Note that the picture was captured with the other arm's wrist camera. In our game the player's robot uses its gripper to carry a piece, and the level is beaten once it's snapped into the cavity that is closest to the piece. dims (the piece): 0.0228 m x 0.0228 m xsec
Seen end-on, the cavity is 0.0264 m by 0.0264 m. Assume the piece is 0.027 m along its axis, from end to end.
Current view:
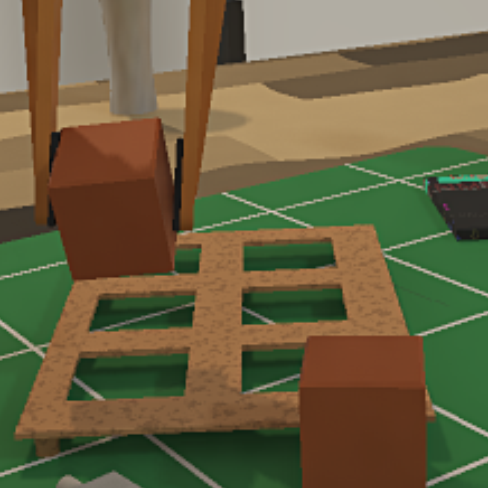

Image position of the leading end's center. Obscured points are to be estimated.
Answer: (128, 246)
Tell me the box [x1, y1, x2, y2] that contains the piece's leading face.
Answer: [77, 213, 176, 281]
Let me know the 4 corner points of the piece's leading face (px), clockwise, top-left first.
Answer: (87, 222), (176, 213), (171, 272), (77, 281)
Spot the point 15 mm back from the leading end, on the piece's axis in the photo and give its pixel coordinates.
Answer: (115, 194)
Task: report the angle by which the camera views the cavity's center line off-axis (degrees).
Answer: 66
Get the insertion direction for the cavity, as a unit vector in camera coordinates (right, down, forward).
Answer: [0.05, 0.96, 0.28]
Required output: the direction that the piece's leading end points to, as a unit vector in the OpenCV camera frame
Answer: [0.13, 0.80, 0.59]
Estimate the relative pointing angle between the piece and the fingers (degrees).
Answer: 35
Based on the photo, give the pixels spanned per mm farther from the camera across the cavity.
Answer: 1.8
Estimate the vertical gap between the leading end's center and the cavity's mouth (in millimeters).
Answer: 26.1
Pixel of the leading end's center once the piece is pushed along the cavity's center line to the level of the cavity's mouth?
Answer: (136, 351)
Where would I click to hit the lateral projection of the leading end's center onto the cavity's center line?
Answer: (120, 264)
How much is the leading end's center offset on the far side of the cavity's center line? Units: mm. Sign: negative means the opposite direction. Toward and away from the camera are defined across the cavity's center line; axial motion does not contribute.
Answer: 12.1
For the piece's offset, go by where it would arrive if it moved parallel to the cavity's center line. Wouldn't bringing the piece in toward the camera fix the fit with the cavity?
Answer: Yes
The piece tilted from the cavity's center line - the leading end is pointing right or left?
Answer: Right
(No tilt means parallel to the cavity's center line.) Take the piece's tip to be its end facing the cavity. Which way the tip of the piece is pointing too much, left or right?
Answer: It points too much to the right.
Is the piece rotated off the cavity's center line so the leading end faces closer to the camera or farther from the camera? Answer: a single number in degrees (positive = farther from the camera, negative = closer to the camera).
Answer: 19
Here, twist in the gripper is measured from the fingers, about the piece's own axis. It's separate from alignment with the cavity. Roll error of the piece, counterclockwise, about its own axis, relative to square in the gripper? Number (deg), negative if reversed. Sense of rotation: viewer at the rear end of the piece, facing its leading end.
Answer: -1
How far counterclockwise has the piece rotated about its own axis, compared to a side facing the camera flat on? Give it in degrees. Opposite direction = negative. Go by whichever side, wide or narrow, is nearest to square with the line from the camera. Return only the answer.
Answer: -13
